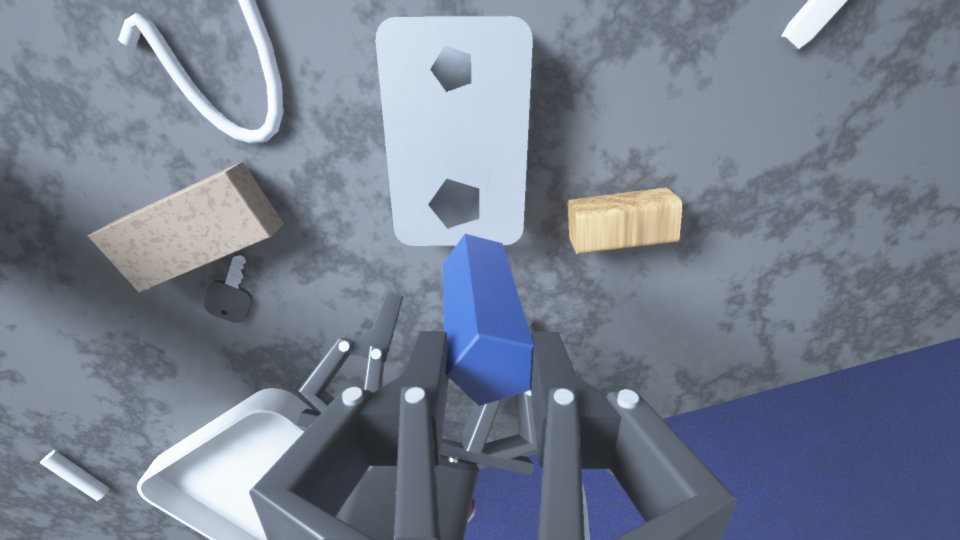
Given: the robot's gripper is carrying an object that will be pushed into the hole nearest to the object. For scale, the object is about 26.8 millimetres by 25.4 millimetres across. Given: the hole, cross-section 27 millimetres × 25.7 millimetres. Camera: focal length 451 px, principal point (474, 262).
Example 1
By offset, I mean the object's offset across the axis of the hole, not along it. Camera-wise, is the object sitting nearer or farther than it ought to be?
farther
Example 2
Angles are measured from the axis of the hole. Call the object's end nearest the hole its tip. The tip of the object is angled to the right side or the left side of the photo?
It is angled to the left side.
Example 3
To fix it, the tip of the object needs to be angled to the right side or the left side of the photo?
It needs to be angled to the right side.
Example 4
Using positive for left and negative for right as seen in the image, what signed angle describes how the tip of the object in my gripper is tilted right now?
4°
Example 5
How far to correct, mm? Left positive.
9.9 mm
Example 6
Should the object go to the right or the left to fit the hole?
It should go to the left.
